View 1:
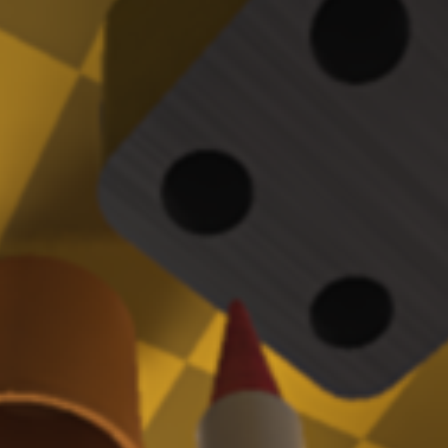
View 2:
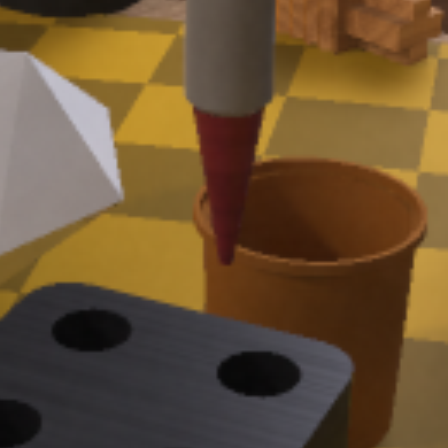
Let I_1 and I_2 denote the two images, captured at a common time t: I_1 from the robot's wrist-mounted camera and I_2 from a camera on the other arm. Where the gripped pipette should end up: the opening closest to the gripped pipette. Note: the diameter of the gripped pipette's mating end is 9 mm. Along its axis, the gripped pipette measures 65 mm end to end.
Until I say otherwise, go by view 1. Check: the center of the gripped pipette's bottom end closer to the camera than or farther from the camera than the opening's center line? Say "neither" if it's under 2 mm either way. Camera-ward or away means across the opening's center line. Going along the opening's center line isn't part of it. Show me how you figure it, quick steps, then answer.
View 1: tip at (236, 306), opening at (207, 193)
View 2: tip at (225, 261), opening at (259, 373)
Let g be the gap along the axis, d the offset away from view 1's camera, and s the offset to the right in view 1
s ≈ 2.1 mm
In view 1 it looks 12.2 mm out along the axis: 0.47 g + 0.88 d - 0.01 s = 12.2
In view 2 it looks 14.1 mm out along the axis: 0.84 g + 0.5 d - 0.23 s = 14.1
Solving: g = 13.3 mm, d = 6.8 mm
So: farther
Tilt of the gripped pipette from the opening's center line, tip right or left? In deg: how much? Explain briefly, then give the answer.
Tip at (236, 306)
20 mm back along its center line: (247, 415)
If it were straight, that would be at (247, 415)
The difference has a component of 0.0 px right
At about 9.79 px/mm, that's 0.0 / 9.79 = 0.0 mm
Its tail end leans asin(0.0 / 20) = 0° that way
So: 0 deg
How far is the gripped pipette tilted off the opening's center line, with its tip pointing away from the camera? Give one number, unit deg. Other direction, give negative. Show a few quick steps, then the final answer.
If it were straight, the gripped pipette would be seen about 33° from end-on
It's seen about 33° from end-on
Its tail end leans 33 - 33 = 0°
So: 0
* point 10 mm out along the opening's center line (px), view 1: (211, 238)
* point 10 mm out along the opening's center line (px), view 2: (261, 306)
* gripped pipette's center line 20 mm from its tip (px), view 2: (228, 117)
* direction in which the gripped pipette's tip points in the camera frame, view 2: [0.01, 0.87, 0.50]
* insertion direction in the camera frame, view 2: [0.01, 0.87, 0.50]
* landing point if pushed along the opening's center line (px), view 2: (223, 350)
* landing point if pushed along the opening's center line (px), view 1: (230, 243)
